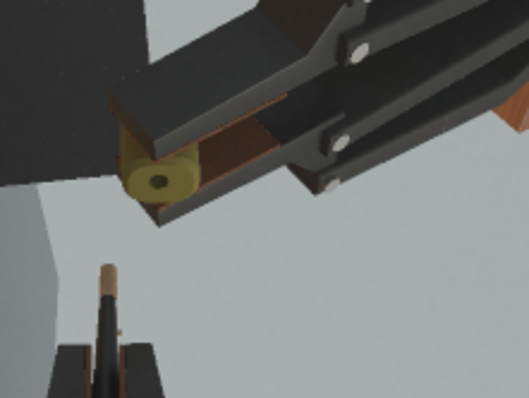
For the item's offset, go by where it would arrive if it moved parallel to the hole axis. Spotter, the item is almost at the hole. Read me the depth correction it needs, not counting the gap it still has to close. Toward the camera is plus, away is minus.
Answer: +13.3 mm
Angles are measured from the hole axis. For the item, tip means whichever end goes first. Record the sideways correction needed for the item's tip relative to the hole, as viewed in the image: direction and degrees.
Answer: Left, 2°
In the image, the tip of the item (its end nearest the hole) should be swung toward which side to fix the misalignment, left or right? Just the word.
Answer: left
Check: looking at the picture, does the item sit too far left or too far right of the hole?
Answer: Too far left
